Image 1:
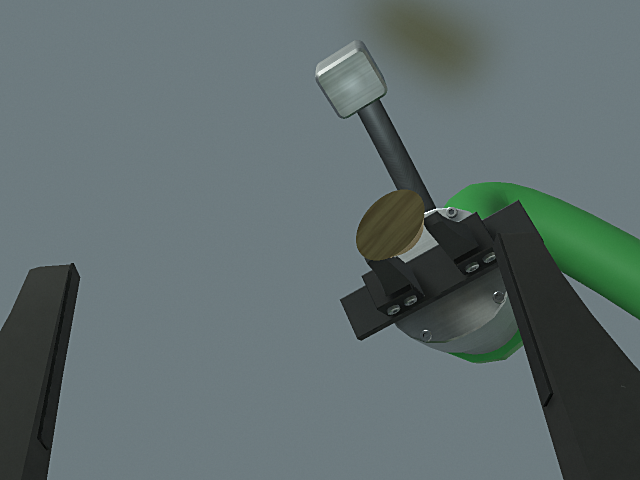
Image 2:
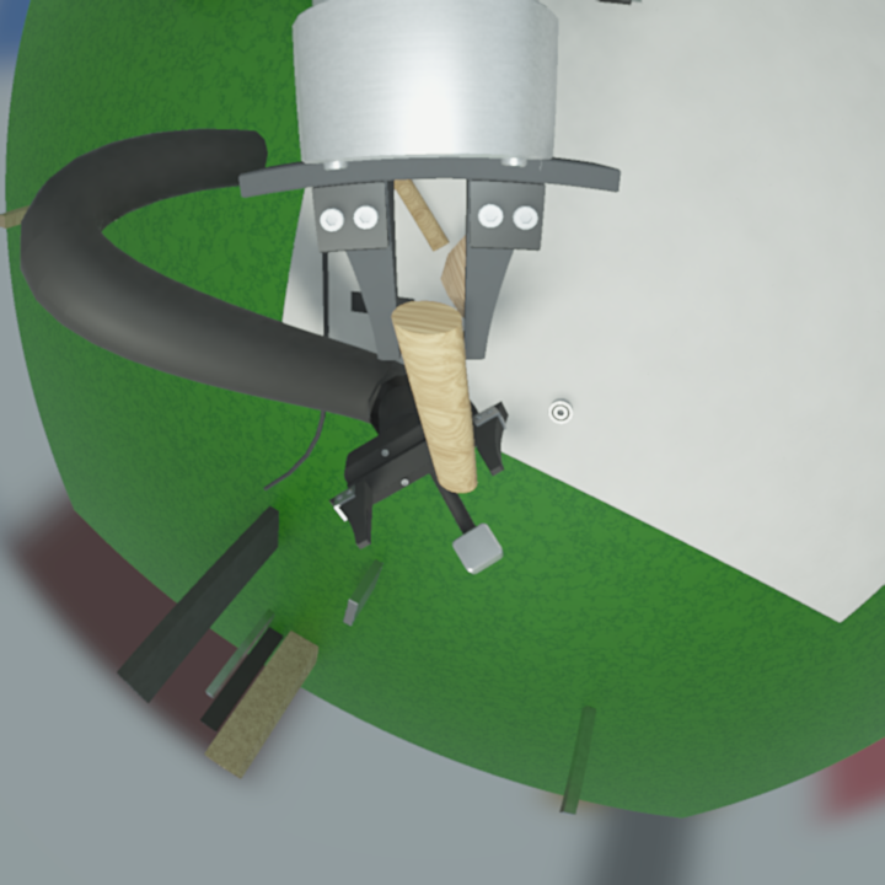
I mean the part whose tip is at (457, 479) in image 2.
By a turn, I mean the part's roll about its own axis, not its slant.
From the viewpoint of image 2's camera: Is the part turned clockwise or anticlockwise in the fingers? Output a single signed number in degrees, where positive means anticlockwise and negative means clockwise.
-18
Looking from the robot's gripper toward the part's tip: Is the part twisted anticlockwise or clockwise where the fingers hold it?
Clockwise
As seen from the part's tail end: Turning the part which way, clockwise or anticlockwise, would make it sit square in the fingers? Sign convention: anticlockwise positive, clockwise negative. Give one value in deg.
+18
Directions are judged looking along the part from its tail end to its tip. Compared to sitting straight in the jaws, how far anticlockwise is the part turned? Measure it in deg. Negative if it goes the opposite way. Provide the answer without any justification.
-18
